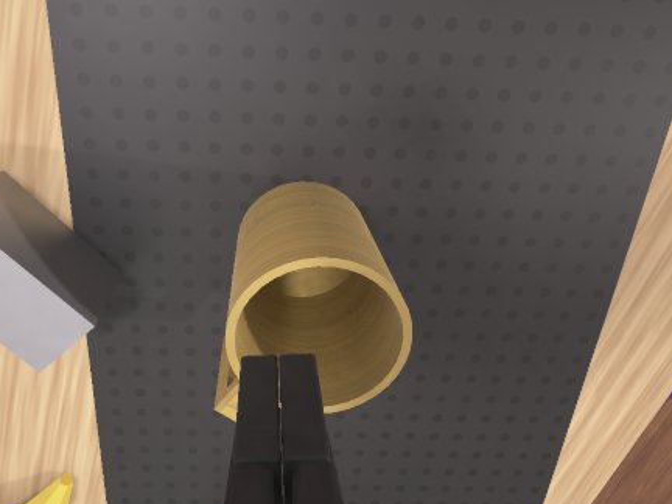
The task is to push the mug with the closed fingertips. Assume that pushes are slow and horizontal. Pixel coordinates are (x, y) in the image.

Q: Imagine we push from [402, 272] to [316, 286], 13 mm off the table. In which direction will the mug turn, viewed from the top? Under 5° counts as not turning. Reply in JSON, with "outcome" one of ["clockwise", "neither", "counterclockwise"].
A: {"outcome": "clockwise"}

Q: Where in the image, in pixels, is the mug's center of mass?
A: [299, 285]
